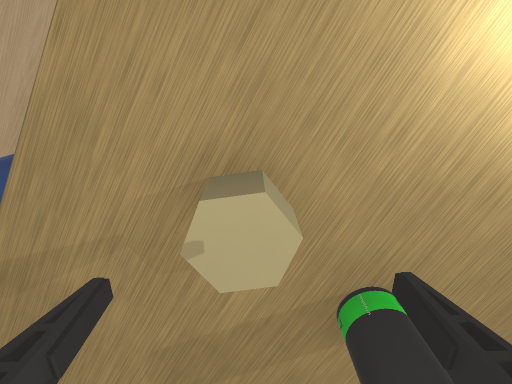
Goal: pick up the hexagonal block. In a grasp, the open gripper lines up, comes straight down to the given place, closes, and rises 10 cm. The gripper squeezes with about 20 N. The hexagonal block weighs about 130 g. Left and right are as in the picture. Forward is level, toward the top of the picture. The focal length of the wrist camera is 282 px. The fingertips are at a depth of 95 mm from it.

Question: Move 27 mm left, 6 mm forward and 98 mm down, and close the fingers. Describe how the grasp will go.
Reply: It slips out as the fingers close.
